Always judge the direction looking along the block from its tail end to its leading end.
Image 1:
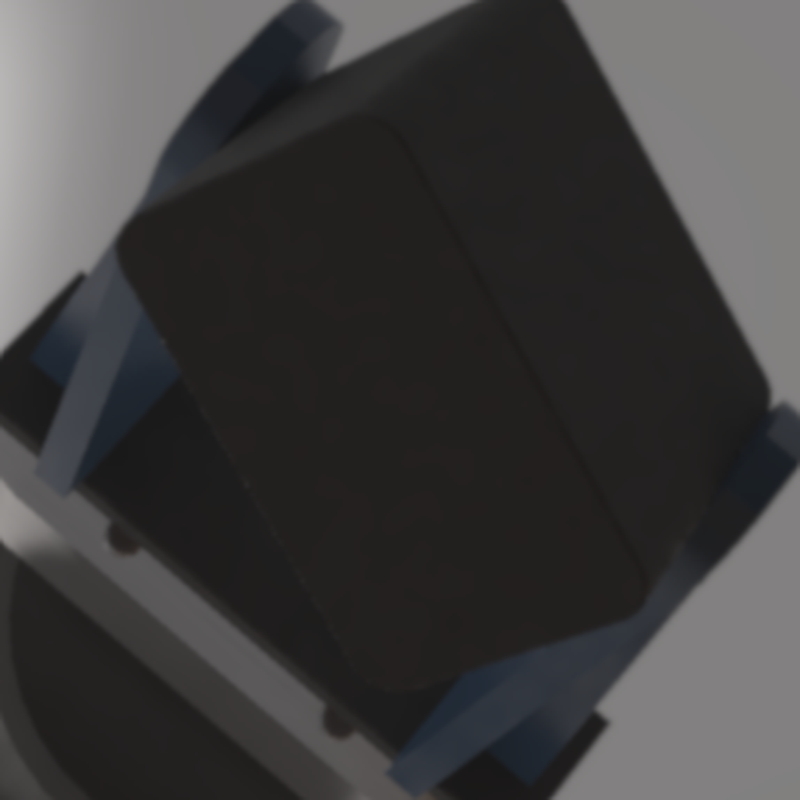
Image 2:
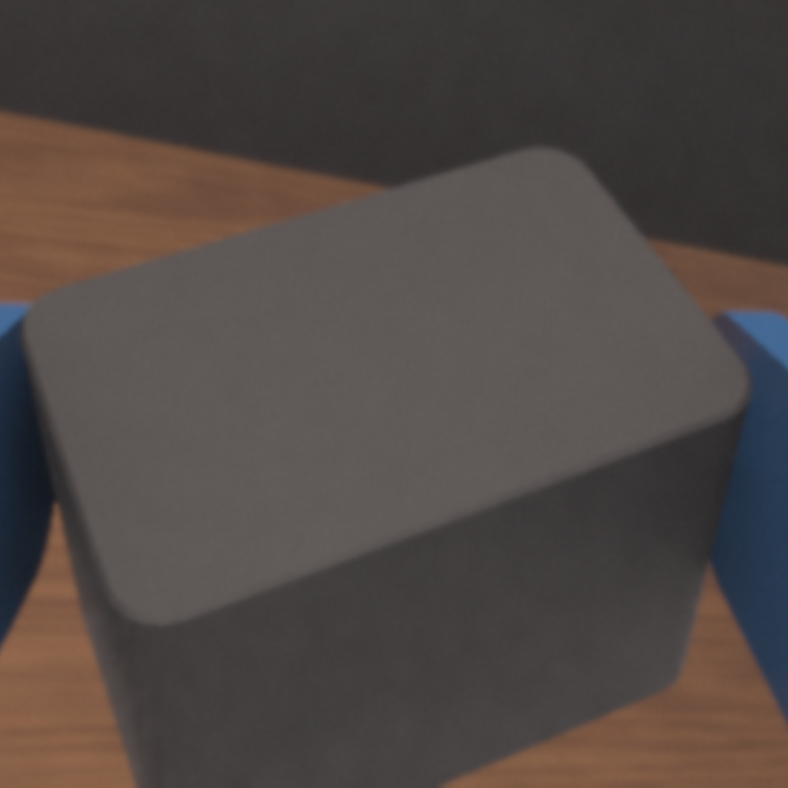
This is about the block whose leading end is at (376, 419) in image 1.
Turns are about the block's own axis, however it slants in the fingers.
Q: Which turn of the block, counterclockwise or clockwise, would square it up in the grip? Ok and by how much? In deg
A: clockwise, 24°

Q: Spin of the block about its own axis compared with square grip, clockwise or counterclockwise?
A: counterclockwise
